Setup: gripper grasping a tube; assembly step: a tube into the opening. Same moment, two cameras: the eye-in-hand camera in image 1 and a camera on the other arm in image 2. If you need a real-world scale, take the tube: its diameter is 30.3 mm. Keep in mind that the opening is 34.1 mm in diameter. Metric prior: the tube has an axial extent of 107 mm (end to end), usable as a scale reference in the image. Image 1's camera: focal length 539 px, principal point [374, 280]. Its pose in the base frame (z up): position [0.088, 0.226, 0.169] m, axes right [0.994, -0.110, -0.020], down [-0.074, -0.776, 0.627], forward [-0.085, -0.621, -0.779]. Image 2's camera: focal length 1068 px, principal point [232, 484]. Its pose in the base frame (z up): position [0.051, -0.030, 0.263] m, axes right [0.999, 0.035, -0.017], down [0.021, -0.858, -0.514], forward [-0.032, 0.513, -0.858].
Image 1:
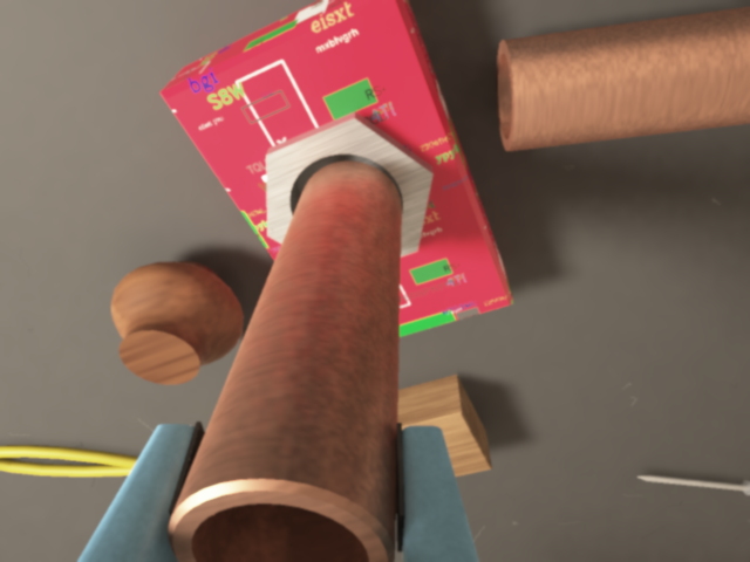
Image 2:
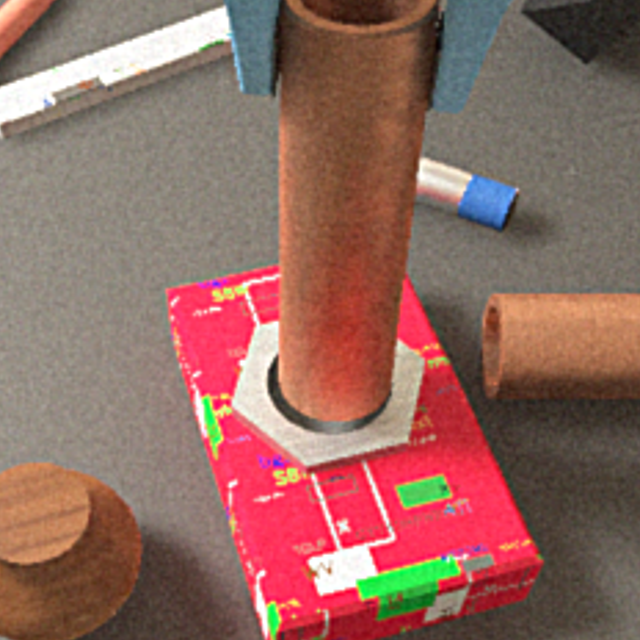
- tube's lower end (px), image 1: [351, 209]
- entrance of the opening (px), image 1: [346, 206]
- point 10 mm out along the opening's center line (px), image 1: [344, 224]
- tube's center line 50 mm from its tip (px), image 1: [331, 307]
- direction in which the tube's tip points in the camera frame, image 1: [0.05, -0.54, 0.84]
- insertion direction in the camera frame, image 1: [0.02, -0.63, 0.78]
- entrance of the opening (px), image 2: [329, 381]
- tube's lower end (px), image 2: [335, 378]
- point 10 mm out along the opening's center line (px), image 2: [331, 359]
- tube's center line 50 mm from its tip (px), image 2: [344, 230]
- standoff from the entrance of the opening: 2 mm
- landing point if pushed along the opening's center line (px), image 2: [334, 382]
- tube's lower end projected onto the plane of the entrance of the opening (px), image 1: [351, 206]
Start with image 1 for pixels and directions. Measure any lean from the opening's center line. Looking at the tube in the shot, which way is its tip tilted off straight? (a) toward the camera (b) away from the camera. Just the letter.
b
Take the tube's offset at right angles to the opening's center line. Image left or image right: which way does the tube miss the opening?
Image right
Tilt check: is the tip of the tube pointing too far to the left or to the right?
right
